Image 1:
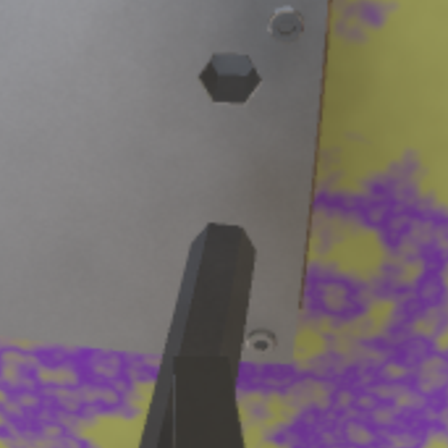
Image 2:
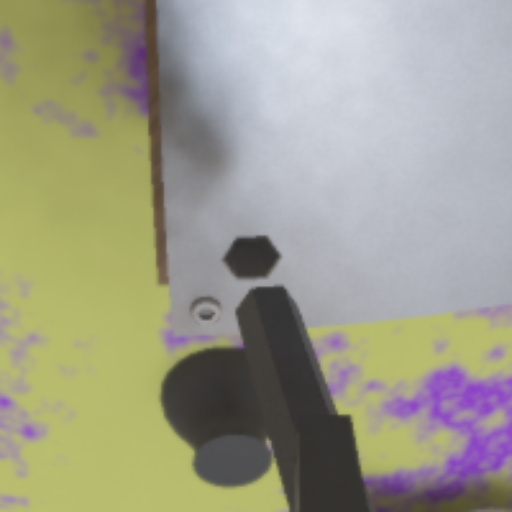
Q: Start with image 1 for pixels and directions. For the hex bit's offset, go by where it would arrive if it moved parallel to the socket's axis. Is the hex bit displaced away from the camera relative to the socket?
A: Yes

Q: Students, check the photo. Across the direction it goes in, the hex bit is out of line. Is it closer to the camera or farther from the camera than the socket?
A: Farther

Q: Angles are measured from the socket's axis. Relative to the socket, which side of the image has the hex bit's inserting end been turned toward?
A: Right

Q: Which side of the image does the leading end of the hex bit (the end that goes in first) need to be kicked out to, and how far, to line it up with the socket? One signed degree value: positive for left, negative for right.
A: 3°

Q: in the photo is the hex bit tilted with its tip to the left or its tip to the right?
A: right

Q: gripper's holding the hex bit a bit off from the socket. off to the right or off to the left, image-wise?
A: to the right

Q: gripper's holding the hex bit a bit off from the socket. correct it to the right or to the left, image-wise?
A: to the left
